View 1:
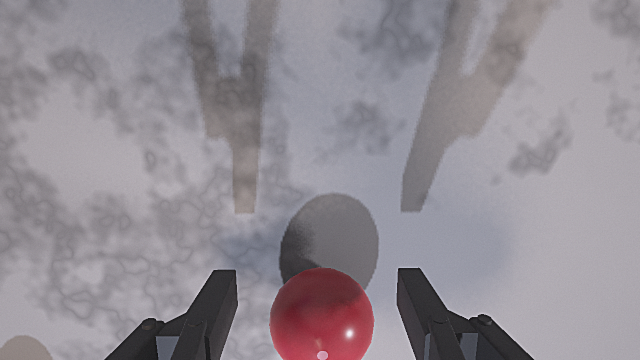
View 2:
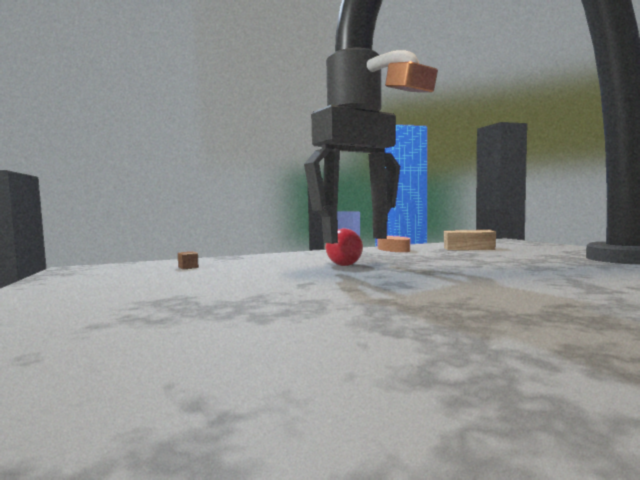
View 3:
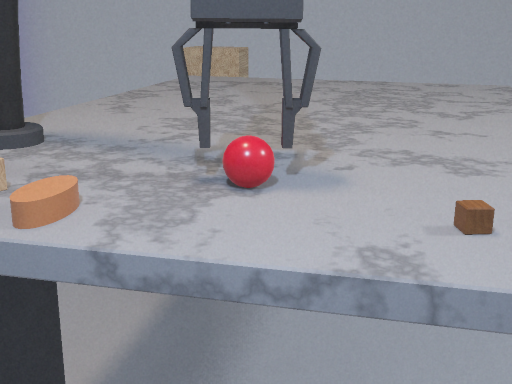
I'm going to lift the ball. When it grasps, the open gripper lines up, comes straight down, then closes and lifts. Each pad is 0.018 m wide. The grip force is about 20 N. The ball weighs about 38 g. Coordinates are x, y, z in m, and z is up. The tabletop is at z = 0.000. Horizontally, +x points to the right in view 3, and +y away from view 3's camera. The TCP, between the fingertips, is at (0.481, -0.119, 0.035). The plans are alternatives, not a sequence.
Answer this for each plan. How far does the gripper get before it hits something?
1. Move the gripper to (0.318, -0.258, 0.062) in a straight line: About 0.016 m
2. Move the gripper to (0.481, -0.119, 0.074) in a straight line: All the way
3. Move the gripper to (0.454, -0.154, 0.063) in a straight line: All the way
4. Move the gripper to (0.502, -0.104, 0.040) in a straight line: All the way
